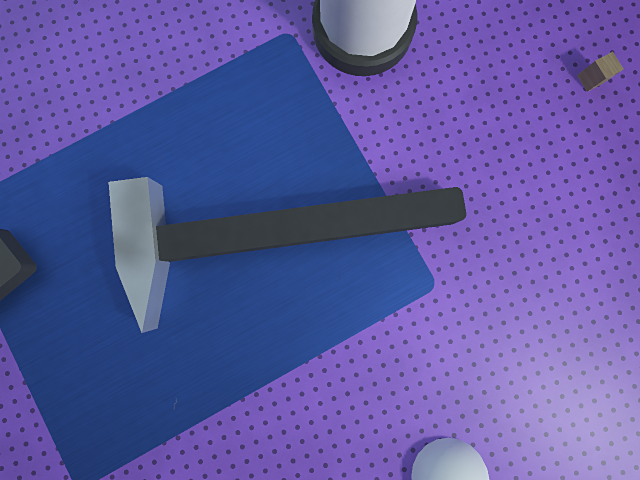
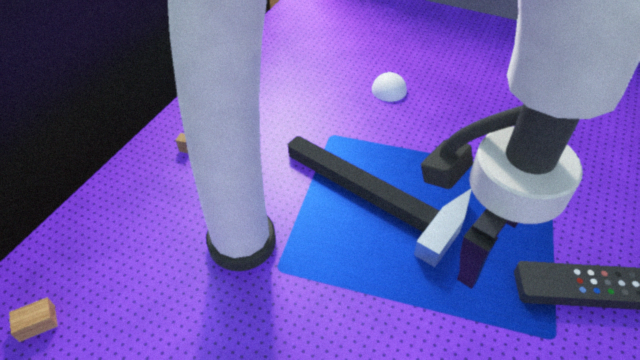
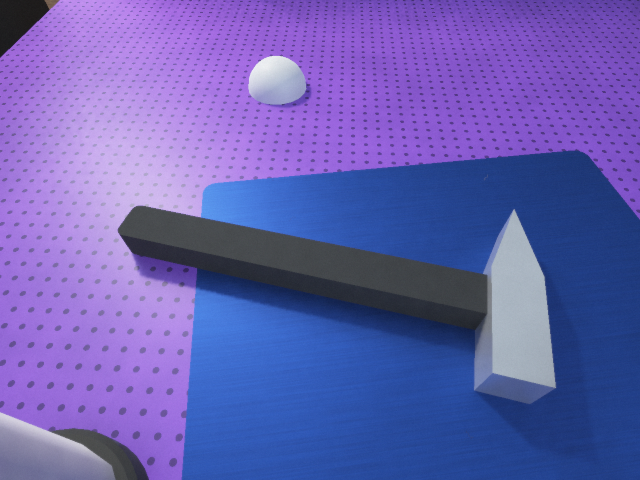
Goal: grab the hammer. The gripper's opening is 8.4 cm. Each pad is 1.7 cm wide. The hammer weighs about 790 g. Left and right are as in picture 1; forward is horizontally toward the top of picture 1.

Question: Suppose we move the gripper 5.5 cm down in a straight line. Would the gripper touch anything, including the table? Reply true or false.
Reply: false
